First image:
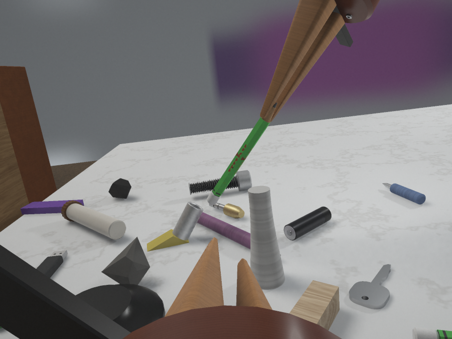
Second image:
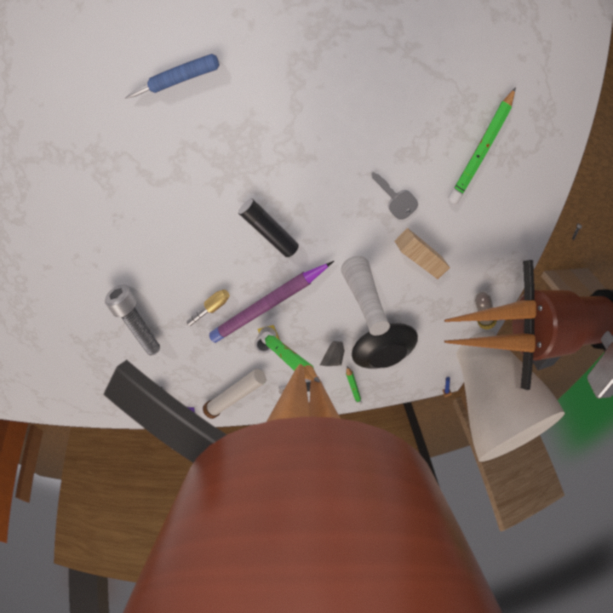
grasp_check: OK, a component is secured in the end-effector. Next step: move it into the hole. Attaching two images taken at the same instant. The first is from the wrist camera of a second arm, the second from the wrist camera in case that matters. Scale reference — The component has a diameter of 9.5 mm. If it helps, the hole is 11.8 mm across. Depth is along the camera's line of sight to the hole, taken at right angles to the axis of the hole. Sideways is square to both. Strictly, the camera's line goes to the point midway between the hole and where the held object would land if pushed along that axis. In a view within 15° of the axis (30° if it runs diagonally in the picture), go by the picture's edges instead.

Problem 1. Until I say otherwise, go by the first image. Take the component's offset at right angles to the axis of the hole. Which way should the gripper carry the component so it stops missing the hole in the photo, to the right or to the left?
It should carry it to the left.
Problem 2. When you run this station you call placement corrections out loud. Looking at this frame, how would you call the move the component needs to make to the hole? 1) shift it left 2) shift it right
1
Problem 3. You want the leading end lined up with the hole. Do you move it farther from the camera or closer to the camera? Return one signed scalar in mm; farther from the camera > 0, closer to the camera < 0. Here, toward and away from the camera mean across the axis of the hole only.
3.4
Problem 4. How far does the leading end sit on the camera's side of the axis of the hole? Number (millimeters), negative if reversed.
3.4
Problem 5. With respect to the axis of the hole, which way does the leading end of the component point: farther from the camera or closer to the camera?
farther
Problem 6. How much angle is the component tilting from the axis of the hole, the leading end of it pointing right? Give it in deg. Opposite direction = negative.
-5
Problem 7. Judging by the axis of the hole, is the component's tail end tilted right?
yes
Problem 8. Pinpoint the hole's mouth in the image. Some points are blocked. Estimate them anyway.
(195, 205)
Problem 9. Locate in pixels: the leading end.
(210, 201)
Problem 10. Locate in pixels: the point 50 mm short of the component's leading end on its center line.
(238, 159)
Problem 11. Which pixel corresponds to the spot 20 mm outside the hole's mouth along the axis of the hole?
(205, 186)
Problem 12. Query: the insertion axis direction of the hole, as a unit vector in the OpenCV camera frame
[-0.46, 0.88, 0.11]
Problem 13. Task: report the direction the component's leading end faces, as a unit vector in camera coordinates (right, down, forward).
[-0.49, 0.75, 0.45]
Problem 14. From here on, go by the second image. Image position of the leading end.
(266, 337)
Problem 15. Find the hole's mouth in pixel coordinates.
(263, 345)
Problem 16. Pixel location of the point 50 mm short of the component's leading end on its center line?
(284, 352)
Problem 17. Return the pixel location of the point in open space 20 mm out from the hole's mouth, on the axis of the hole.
(260, 352)
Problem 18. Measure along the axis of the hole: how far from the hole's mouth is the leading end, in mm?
10.4 mm
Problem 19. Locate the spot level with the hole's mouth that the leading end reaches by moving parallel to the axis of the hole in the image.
(267, 333)
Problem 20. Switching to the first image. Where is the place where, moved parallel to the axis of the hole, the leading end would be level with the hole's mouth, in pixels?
(205, 211)
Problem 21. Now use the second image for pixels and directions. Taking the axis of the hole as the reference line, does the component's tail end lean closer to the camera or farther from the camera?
closer
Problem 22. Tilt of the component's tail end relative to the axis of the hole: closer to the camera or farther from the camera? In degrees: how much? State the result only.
closer, 12°
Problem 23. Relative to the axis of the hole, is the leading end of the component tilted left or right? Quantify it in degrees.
left, 18°
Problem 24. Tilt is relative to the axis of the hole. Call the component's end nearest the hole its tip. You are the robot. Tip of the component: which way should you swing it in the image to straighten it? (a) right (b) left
a
